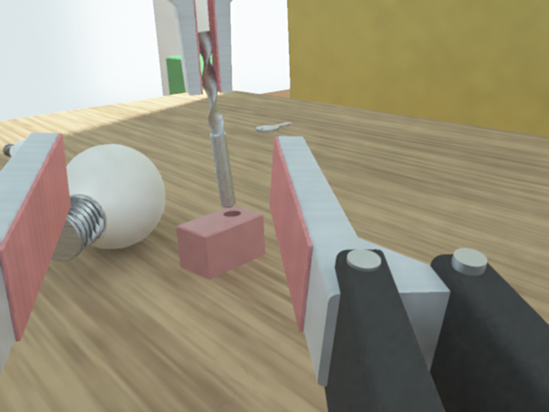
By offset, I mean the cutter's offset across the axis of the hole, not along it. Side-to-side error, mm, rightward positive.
-1.5 mm

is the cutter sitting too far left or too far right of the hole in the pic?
too far left

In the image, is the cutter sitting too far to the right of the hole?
No

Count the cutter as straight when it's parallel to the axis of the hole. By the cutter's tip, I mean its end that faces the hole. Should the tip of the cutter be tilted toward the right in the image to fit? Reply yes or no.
no

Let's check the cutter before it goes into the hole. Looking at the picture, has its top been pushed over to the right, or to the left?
Left

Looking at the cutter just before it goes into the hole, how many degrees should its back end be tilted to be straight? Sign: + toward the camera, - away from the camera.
-4°
